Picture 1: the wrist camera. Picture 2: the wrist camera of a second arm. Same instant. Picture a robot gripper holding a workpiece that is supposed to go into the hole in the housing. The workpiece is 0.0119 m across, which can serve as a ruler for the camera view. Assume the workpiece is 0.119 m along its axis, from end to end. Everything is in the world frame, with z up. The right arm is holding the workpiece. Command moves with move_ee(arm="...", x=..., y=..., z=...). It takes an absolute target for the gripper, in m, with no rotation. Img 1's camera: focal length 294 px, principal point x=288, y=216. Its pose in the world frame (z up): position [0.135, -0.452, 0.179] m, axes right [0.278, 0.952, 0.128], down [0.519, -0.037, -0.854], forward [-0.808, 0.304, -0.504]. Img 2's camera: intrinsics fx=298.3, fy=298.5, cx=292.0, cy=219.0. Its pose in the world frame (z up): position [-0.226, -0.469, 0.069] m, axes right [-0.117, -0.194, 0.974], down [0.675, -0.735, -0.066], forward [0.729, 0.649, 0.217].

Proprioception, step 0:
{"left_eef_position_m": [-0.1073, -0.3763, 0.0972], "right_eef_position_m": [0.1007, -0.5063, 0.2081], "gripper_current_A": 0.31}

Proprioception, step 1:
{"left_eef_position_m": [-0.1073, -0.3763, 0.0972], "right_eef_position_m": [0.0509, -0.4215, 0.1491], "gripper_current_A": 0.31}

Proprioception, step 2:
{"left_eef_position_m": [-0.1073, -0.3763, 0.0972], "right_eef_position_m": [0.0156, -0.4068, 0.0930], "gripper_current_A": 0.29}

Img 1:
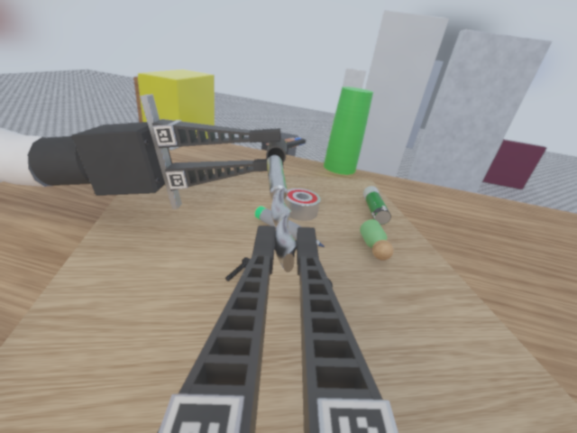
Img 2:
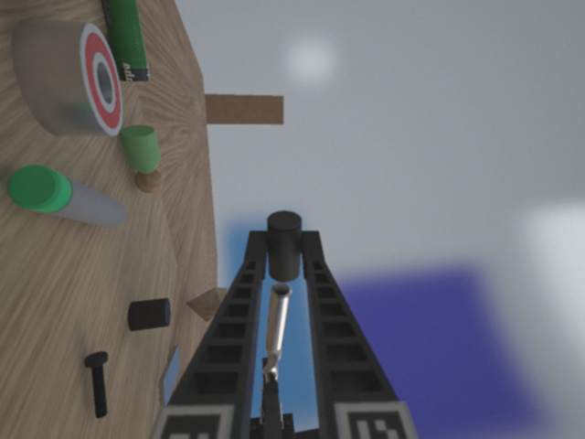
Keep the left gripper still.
move_ee(arm="left", x=-0.1073, y=-0.3763, z=0.0972)

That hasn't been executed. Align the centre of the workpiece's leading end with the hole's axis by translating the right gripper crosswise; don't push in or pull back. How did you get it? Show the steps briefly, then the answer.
Now at [0.0156, -0.4068, 0.0930]
Move by [0.0001, 0.0006, 0.0017]
x: 0.0156 + 0.0001 = 0.0157
y: -0.4068 + 0.0006 = -0.4062
z: 0.0930 + 0.0017 = 0.0947
Final answer: move_ee(arm="right", x=0.0157, y=-0.4062, z=0.0947)
